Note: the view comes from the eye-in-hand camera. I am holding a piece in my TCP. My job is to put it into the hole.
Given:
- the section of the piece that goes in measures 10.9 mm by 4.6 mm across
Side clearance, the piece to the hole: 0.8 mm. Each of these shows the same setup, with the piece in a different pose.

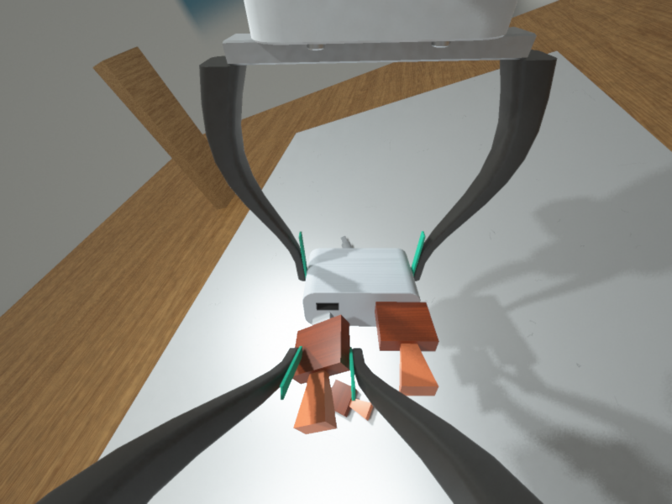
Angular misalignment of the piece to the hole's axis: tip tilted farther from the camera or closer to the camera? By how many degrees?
closer, 2°
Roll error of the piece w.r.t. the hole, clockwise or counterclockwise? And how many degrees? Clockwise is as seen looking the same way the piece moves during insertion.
counterclockwise, 31°
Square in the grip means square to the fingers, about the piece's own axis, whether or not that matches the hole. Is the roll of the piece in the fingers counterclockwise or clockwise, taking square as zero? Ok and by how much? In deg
counterclockwise, 31°
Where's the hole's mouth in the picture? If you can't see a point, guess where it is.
(327, 306)

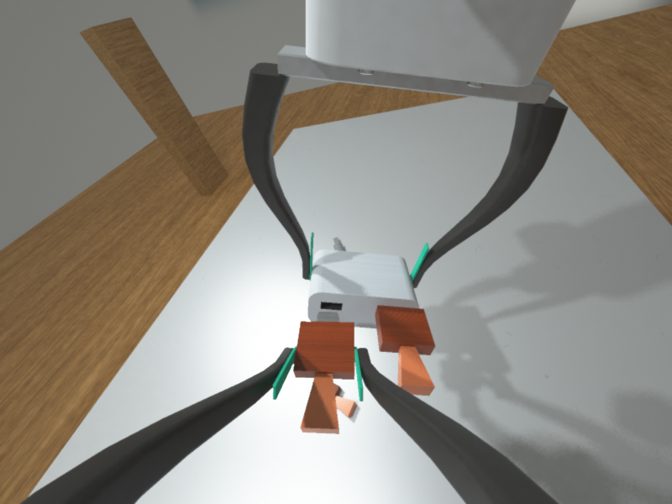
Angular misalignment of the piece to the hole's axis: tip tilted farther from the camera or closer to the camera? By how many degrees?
closer, 8°
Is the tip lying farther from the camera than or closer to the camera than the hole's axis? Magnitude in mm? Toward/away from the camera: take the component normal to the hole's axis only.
closer, 7.2 mm
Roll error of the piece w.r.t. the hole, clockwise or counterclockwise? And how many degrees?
counterclockwise, 6°
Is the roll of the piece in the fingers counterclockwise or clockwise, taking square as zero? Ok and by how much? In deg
0°
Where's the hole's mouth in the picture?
(331, 306)

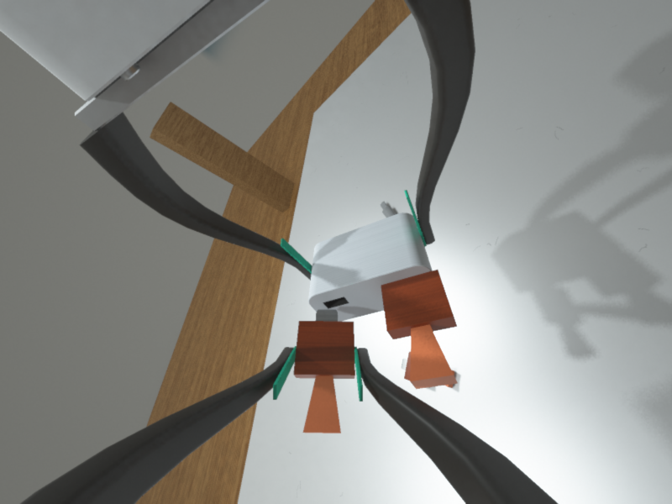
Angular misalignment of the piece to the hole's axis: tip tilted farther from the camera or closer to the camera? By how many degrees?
closer, 10°
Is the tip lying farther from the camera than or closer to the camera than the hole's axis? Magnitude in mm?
farther, 1.7 mm
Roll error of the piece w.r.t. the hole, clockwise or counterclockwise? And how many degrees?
clockwise, 25°
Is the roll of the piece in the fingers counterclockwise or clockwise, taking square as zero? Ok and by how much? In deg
0°
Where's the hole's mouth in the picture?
(335, 302)

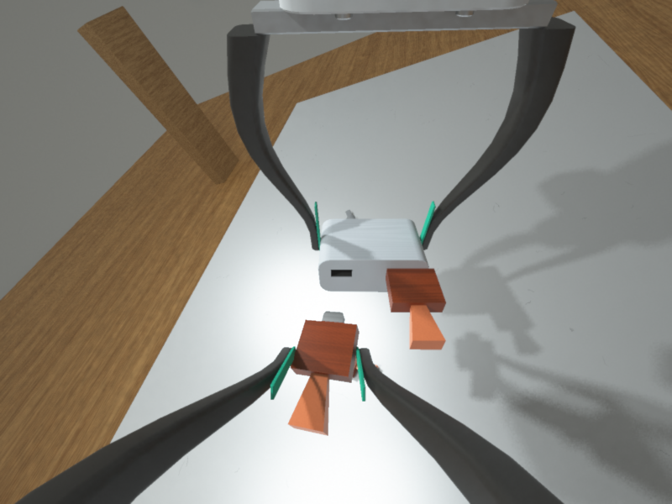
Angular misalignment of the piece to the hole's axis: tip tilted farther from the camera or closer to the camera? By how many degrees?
closer, 6°
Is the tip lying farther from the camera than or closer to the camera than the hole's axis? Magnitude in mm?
farther, 2.3 mm
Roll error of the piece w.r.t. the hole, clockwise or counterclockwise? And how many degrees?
counterclockwise, 10°
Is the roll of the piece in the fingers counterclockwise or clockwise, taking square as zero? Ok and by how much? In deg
counterclockwise, 11°
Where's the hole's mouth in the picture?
(341, 273)

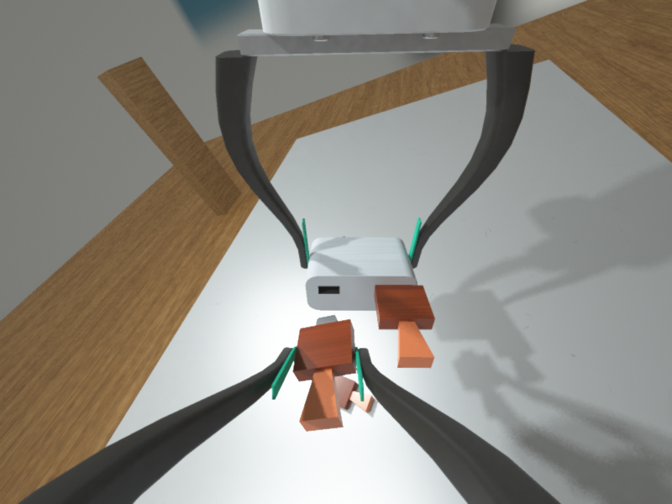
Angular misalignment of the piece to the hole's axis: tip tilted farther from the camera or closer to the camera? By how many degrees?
farther, 3°
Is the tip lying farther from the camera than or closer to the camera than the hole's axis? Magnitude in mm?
farther, 4.6 mm
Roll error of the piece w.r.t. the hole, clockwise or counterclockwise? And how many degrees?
counterclockwise, 15°
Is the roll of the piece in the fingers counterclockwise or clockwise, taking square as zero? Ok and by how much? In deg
counterclockwise, 15°
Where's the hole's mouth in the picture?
(329, 290)

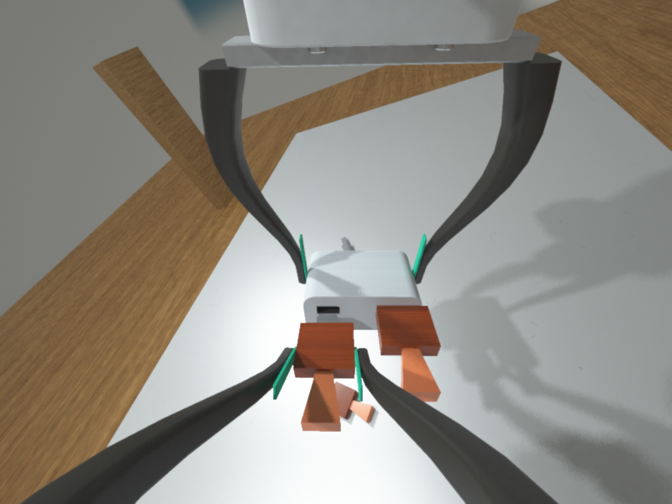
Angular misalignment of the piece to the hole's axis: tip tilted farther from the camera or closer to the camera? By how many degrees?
0°
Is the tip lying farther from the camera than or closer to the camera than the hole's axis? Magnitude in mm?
0.0 mm
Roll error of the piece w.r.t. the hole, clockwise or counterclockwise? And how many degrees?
0°
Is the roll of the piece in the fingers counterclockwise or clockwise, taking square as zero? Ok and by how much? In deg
0°
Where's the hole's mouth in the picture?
(328, 310)

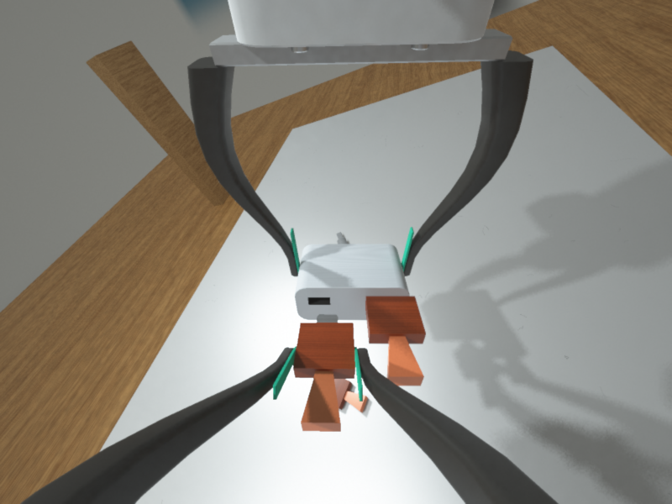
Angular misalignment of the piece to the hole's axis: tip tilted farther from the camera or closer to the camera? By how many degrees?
farther, 1°
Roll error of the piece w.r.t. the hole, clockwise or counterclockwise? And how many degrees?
0°
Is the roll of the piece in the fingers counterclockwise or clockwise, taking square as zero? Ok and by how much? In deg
0°
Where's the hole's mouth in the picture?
(319, 301)

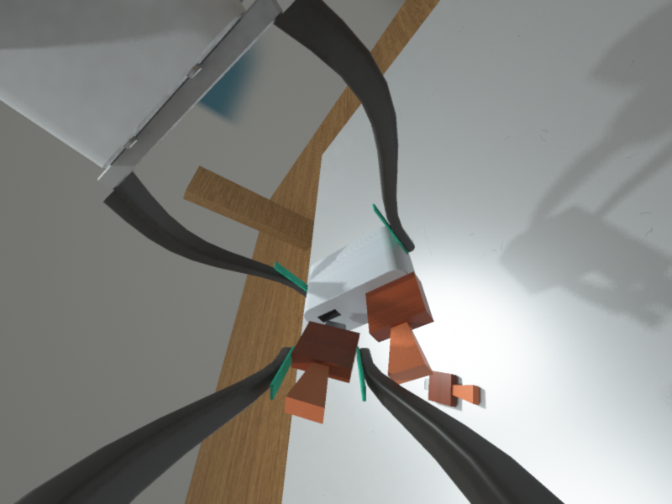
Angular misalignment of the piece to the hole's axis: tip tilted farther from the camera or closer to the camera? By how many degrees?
farther, 16°
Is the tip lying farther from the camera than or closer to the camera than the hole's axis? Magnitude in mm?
farther, 0.6 mm
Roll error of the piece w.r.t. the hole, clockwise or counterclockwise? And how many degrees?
clockwise, 39°
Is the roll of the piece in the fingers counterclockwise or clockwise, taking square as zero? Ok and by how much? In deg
clockwise, 7°
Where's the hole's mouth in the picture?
(329, 316)
